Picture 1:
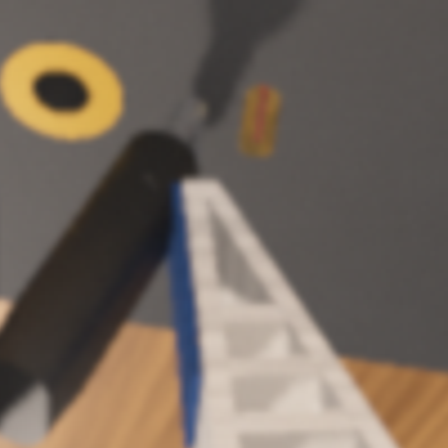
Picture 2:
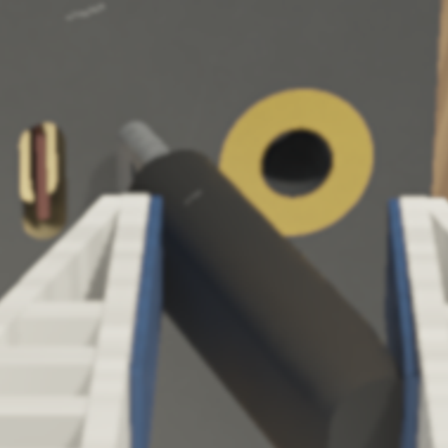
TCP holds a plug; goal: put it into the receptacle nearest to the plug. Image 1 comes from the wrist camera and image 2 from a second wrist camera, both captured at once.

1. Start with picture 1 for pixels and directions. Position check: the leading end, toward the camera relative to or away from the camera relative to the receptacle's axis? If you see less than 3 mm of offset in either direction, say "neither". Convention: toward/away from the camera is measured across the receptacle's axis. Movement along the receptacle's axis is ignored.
neither

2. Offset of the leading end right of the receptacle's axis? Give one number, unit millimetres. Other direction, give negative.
-6.1

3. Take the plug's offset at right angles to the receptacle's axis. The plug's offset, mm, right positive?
-6.1 mm

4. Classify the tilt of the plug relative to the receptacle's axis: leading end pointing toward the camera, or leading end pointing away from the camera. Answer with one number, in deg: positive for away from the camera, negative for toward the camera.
4.2

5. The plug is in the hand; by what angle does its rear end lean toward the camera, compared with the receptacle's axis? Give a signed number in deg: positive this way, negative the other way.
4.2

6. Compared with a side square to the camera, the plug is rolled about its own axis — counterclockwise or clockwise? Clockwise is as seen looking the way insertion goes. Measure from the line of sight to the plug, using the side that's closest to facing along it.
Counterclockwise

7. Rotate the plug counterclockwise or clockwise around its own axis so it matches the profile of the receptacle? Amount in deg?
Clockwise, 0.8°

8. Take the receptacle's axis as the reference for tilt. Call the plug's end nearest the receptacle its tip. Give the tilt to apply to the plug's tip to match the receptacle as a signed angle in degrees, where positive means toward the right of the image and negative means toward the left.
-13.6°

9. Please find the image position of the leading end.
(191, 131)

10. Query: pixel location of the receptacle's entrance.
(259, 122)

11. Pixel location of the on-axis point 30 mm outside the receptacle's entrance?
(215, 378)

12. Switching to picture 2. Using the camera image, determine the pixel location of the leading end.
(131, 171)

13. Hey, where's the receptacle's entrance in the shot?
(44, 181)

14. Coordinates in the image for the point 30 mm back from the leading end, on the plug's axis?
(320, 384)

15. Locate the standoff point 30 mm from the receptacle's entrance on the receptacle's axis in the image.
(105, 378)

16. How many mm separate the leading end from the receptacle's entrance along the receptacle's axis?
1.6 mm

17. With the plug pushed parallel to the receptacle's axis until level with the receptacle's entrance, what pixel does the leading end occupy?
(128, 163)

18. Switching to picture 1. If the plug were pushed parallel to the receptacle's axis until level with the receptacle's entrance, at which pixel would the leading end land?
(193, 120)

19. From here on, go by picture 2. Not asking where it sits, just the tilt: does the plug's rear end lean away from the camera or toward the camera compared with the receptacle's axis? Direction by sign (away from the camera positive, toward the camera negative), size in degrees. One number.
8.7

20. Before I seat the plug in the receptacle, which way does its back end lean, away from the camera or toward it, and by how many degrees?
Away from the camera, by 8.7 degrees.
